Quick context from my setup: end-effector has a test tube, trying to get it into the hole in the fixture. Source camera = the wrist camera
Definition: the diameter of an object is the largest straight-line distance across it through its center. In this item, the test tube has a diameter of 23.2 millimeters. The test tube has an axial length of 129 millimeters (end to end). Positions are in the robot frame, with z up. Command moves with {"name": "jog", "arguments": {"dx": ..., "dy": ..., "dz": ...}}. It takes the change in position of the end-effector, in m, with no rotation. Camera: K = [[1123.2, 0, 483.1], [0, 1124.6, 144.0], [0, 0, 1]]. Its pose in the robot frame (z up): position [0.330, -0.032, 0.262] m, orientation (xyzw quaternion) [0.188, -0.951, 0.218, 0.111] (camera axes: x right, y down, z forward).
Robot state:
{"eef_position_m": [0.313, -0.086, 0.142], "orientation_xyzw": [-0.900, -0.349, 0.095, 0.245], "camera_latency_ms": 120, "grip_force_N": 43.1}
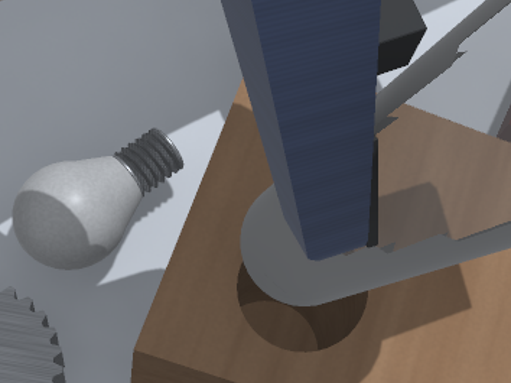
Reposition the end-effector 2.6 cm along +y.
{"name": "jog", "arguments": {"dx": 0.000, "dy": 0.026, "dz": 0.000}}
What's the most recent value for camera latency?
120 ms
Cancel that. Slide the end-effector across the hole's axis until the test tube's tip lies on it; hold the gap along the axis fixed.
{"name": "jog", "arguments": {"dx": -0.003, "dy": 0.005, "dz": 0.000}}
